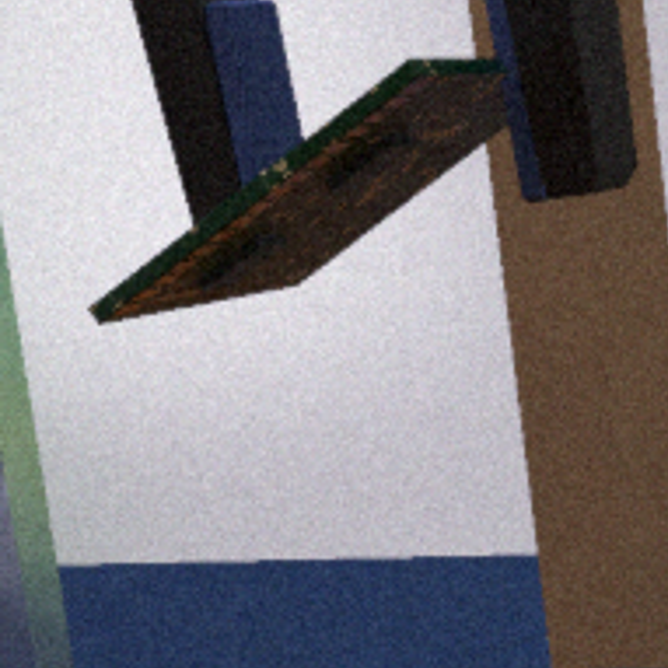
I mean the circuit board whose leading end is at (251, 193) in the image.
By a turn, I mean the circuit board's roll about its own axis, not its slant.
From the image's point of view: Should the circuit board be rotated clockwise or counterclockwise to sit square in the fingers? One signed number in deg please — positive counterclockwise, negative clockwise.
-27.7

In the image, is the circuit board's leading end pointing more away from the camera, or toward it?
toward
